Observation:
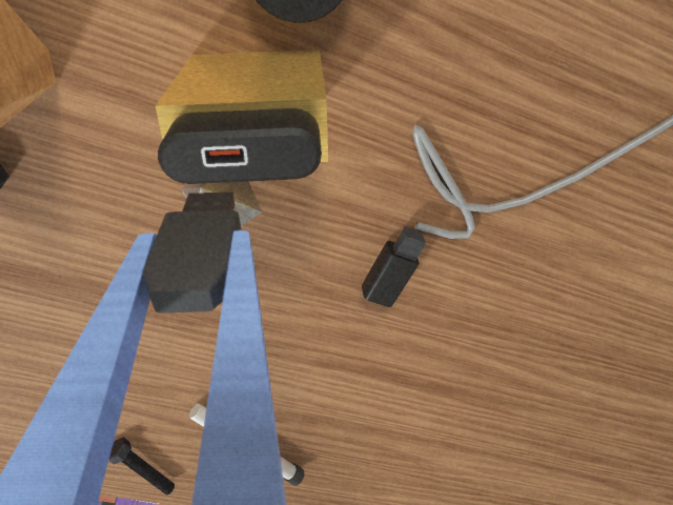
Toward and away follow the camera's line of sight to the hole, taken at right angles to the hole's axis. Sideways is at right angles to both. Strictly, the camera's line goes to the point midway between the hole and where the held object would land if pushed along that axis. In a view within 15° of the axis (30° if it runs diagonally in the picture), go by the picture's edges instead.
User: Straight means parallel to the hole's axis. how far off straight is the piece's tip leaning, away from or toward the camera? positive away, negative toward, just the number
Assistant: -5°
